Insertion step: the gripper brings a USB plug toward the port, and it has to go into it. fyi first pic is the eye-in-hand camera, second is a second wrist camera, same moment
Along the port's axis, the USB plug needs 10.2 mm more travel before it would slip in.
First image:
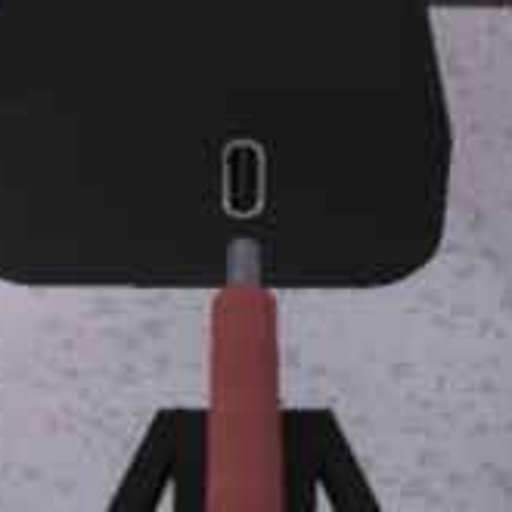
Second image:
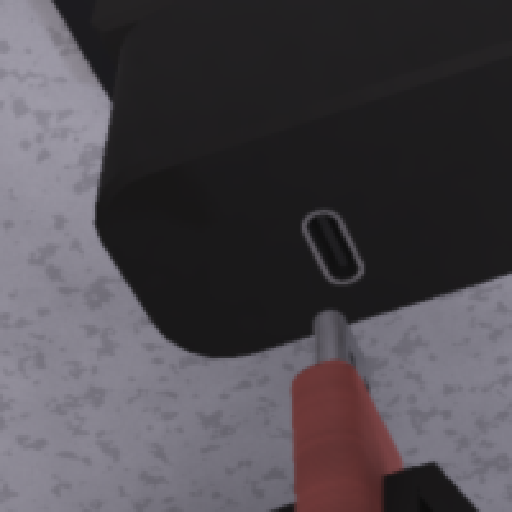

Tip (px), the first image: (243, 271)
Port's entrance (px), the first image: (242, 178)
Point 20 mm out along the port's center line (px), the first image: (243, 374)
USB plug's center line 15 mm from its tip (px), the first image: (244, 438)
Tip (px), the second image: (341, 342)
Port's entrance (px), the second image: (333, 247)
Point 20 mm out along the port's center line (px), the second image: (353, 455)
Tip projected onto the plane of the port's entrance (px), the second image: (332, 247)
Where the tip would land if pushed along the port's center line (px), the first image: (243, 179)

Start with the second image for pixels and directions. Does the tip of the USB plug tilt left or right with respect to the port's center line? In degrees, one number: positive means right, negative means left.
+0.2

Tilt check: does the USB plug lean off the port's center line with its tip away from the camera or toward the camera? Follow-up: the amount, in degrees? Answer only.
Away, 0.1 degrees

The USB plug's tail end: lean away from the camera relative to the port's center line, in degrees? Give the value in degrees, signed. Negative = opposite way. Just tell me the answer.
-0.1
